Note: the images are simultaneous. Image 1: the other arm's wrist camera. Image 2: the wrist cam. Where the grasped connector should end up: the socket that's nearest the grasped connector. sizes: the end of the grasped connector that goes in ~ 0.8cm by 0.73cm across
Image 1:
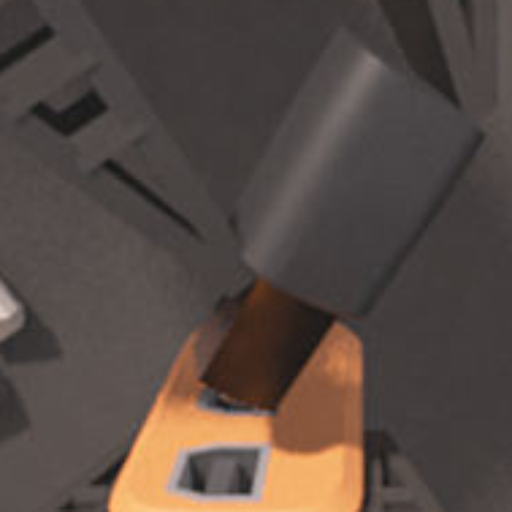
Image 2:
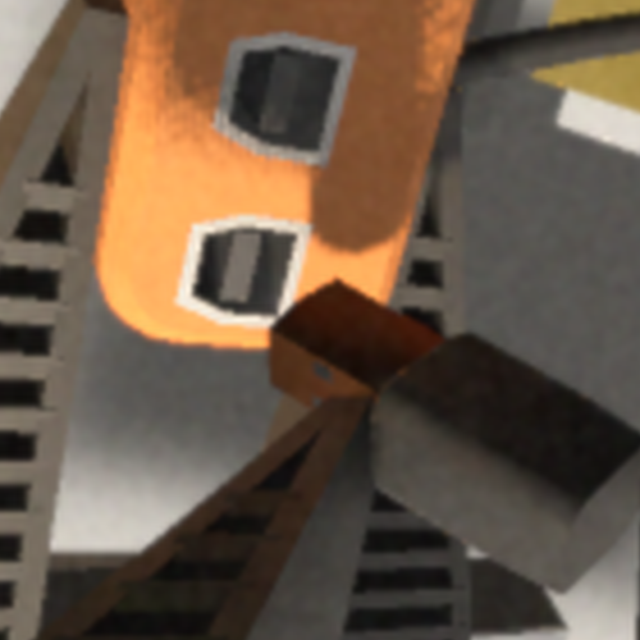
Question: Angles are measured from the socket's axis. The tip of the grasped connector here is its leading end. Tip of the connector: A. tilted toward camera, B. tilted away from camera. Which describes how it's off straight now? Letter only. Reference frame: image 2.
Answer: A
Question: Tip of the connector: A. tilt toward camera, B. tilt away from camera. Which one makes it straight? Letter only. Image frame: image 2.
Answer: B
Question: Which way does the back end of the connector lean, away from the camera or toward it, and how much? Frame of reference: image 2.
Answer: Away from the camera, 21 degrees.
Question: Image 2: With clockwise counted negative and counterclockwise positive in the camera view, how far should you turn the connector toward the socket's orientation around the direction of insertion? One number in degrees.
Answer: -17°
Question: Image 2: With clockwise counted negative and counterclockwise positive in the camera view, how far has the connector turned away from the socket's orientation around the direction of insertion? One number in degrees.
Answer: +17°
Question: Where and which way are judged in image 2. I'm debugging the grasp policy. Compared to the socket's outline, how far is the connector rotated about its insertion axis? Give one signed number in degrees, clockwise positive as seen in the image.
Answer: -17°
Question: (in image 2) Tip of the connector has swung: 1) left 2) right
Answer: 1
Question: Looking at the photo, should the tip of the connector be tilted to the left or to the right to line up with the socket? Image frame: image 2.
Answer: To the right.
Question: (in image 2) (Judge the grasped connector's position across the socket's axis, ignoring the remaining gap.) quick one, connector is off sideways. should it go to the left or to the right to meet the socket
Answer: to the left
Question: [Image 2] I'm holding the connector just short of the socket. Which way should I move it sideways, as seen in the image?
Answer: Left.
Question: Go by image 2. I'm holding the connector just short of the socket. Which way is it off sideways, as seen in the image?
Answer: Right.
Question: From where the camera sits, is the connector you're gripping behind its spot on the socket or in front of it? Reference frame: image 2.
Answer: Behind
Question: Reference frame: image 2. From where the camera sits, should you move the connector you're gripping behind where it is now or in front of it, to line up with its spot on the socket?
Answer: In front
